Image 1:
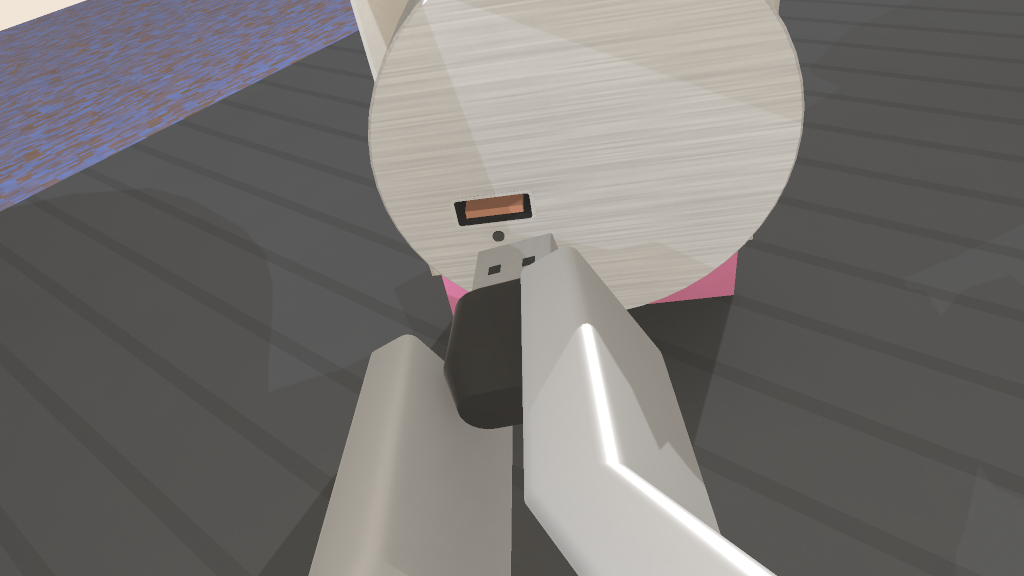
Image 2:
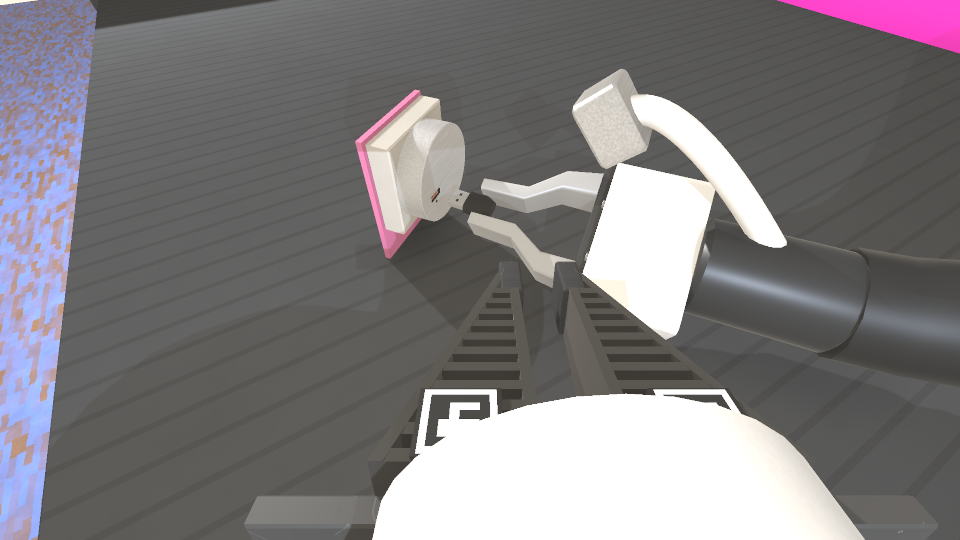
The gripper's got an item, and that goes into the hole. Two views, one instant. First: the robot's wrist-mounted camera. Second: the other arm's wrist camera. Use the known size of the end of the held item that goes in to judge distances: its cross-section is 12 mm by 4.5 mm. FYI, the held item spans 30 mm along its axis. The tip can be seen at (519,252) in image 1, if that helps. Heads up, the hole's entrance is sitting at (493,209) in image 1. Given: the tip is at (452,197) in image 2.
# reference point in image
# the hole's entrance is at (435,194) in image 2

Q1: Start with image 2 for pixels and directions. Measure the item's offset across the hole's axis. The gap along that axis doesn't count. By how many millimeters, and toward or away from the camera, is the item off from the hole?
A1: 4.1 mm away from the camera.
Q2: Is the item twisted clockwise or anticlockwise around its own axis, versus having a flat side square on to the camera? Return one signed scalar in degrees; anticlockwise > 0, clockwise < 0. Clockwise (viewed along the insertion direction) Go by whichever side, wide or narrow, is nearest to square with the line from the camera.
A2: -34
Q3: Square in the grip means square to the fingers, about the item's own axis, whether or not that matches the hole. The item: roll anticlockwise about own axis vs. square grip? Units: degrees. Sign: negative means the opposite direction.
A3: -15
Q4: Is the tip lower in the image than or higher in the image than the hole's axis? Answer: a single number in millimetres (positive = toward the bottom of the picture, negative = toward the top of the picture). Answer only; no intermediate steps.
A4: -1.5
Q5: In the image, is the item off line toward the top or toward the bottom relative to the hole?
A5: Toward the top
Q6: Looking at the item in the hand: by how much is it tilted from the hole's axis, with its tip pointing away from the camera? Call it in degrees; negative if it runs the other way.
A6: 2
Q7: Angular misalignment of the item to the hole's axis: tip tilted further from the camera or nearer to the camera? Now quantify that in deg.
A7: 2° further
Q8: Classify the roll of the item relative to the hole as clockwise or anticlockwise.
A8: anticlockwise
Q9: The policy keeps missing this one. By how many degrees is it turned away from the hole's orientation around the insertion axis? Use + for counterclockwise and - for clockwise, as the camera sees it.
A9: 12°
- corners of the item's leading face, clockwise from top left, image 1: (477,251), (551,231), (561,254), (488,272)
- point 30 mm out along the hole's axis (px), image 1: (487,340)
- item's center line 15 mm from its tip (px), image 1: (512,321)
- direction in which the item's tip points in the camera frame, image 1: [0.06, -0.66, 0.75]
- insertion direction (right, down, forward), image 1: [0.00, -0.65, 0.76]
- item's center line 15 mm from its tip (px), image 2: (471,203)
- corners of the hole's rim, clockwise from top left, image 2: (439,186), (440,192), (431,203), (431,197)
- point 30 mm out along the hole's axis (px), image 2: (476,206)
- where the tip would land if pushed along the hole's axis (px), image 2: (438,193)
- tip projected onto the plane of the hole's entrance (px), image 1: (519,215)
